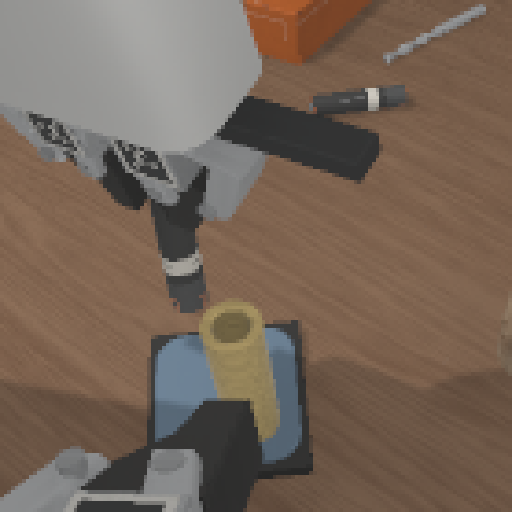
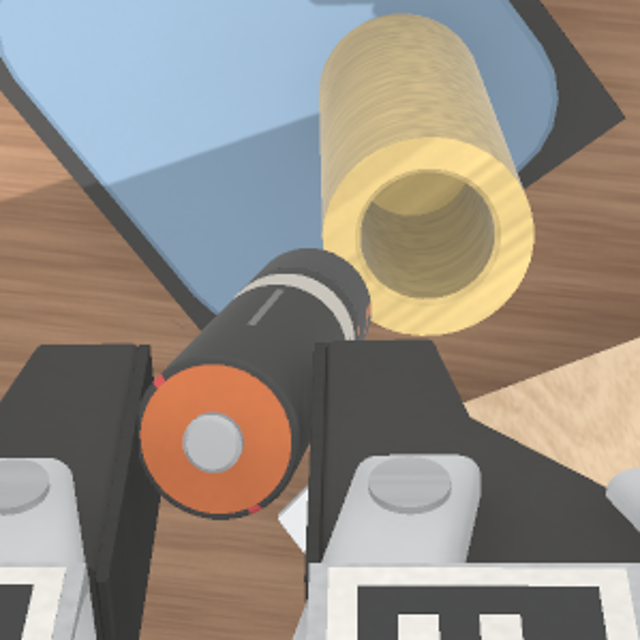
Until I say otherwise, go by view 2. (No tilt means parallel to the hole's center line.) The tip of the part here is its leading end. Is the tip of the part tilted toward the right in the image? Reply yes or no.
yes
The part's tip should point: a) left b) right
a
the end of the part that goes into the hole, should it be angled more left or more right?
left
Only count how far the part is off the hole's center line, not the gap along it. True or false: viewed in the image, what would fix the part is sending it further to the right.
True
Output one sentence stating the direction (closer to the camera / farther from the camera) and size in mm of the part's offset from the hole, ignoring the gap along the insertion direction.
The part is 2.5 mm farther from the camera.
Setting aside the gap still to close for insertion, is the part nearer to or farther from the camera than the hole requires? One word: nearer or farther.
farther
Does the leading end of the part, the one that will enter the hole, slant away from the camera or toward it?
away
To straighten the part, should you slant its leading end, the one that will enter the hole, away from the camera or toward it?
toward
